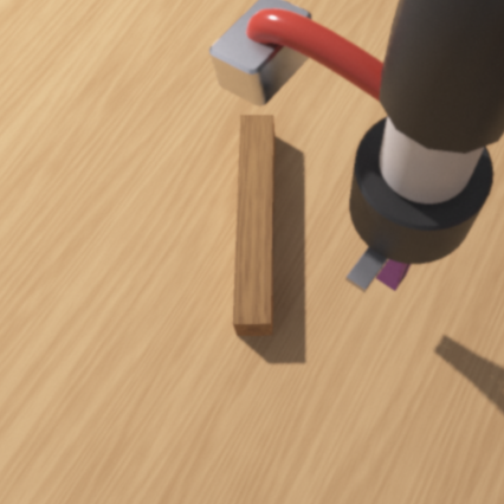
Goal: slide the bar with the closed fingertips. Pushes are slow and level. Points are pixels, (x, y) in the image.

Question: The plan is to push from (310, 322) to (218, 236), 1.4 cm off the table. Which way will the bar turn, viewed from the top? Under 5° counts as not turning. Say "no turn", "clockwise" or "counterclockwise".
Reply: clockwise
